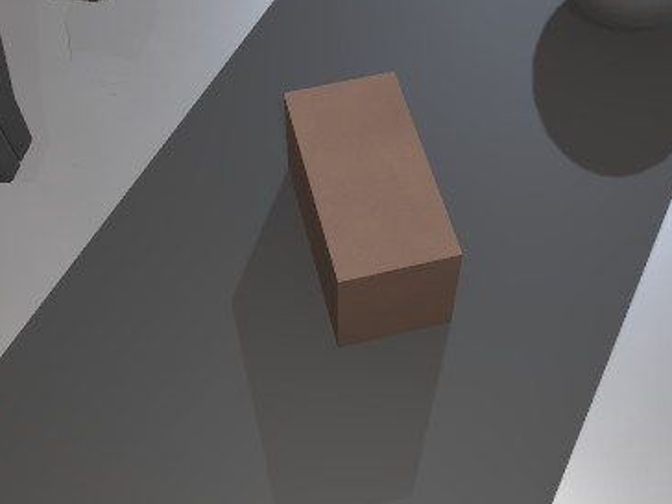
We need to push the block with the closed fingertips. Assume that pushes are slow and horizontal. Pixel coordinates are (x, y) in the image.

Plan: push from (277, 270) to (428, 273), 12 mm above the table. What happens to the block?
It slides, and turns counterclockwise by about 45° (seen from above).
